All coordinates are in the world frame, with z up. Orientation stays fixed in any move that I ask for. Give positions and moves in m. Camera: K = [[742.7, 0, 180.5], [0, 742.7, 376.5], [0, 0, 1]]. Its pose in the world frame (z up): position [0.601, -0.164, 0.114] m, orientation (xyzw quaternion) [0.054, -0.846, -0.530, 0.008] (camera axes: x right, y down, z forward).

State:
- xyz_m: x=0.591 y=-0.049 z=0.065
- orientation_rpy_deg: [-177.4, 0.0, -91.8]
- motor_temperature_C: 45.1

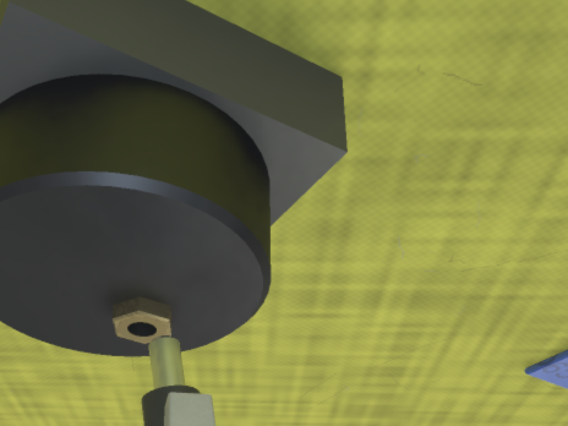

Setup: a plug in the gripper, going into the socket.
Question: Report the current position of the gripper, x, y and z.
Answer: x=0.591 y=-0.049 z=0.065

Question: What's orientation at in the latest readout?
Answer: [-177.4, 0.0, -91.8]

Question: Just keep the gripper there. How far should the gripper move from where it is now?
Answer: x=0.000 y=0.000 z=0.000
